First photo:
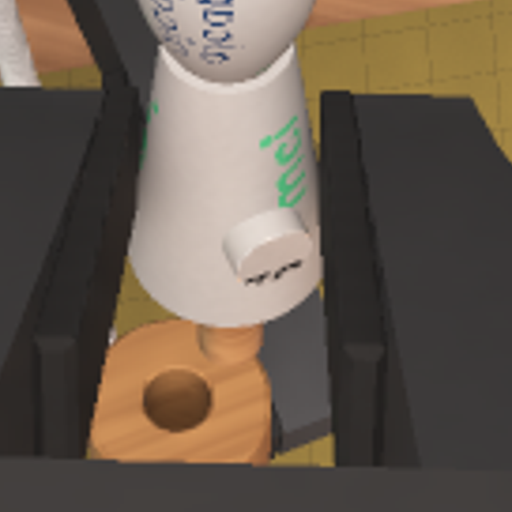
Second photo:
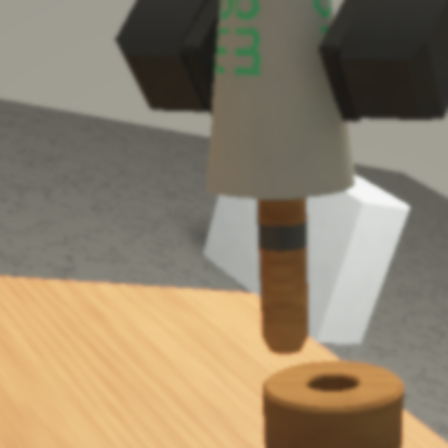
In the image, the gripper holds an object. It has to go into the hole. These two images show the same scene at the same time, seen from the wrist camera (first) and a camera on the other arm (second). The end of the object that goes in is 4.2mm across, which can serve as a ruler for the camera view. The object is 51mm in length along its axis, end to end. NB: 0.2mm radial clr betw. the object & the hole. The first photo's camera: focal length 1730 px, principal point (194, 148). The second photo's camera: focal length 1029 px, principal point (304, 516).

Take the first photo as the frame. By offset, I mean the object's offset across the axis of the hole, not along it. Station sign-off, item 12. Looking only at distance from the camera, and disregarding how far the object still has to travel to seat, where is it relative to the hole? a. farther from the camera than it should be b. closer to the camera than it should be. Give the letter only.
a
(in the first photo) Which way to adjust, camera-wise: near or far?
Near.
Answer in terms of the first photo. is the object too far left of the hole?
no
